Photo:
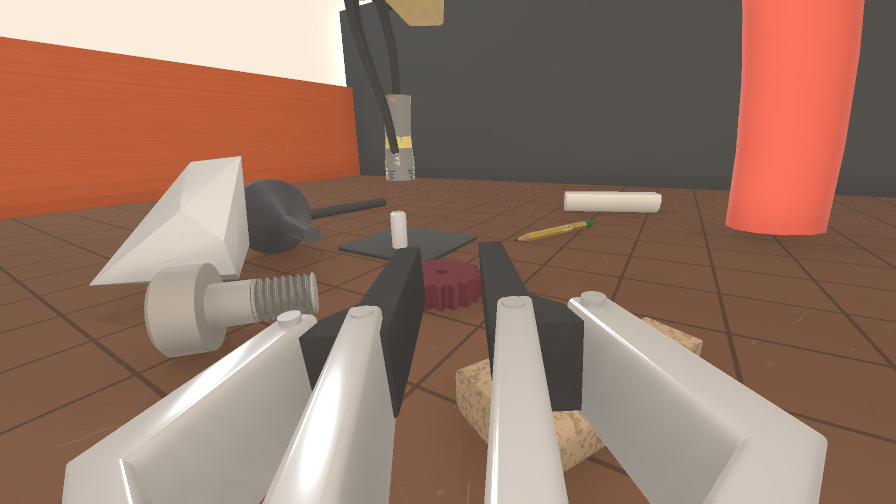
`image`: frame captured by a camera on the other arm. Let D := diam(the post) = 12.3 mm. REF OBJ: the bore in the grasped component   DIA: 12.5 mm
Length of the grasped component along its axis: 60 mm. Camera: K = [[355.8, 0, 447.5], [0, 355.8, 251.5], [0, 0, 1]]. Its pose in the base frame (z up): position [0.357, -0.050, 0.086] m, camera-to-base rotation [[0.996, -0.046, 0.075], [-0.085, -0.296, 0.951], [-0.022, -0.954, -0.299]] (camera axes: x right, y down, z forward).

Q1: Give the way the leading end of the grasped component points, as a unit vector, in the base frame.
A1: [0.00, 0.00, -1.00]

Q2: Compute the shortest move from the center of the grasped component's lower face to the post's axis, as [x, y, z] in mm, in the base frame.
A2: [-3.5, -4.4, 0.0]
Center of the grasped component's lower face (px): (400,179)
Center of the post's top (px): (397,211)
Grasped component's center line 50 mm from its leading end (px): (396,110)
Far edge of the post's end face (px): (397,210)
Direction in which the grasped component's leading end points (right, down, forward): [0.02, 0.95, 0.30]
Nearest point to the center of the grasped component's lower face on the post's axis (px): (395,180)
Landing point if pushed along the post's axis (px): (402,210)
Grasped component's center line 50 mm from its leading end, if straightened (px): (396,110)
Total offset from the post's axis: 5.6 mm
